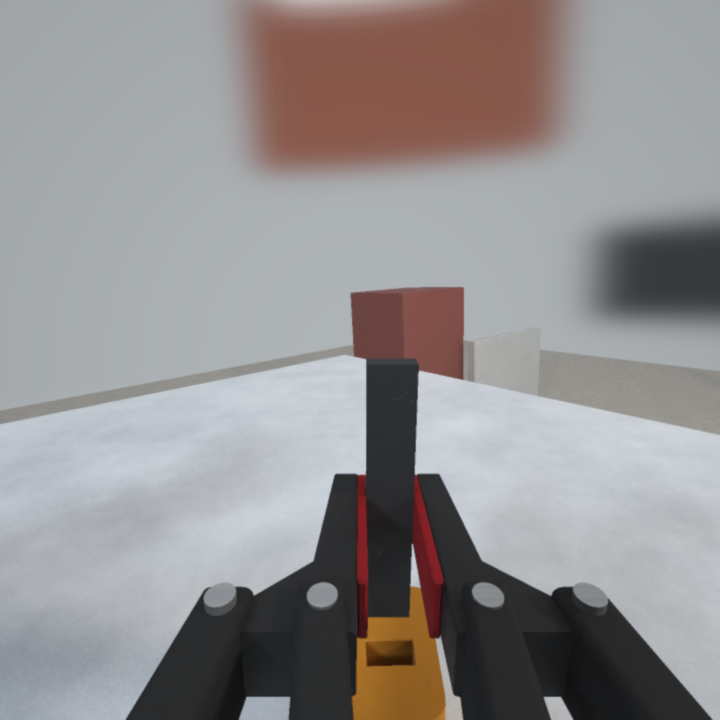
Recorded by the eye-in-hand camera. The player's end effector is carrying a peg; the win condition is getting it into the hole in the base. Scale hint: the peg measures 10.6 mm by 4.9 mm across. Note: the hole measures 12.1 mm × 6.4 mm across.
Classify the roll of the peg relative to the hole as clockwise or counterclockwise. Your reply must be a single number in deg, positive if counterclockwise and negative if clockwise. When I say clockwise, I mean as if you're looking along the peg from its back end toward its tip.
1

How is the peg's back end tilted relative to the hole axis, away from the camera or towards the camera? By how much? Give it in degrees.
away, 2 deg

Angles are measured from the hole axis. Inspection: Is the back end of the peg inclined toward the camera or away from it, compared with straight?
The back end is inclined 2° away from the camera.

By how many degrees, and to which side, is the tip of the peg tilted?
3° to the left

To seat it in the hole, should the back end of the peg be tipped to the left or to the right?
left

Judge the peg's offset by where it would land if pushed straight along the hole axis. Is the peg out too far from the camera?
Yes

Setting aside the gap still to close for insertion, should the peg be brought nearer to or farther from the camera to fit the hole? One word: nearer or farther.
nearer

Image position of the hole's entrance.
[389, 652]

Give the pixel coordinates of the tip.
[386, 608]

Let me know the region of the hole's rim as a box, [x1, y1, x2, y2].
[365, 639, 414, 665]

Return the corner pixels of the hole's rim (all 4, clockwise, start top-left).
[365, 640], [411, 639], [414, 664], [365, 665]

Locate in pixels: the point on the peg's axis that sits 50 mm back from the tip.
[390, 420]

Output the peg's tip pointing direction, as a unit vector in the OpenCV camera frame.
[0.00, 0.97, 0.25]

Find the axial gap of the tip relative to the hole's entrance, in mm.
12 mm

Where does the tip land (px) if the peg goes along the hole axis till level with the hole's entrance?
[388, 645]

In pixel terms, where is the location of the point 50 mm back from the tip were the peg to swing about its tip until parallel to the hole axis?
[378, 424]
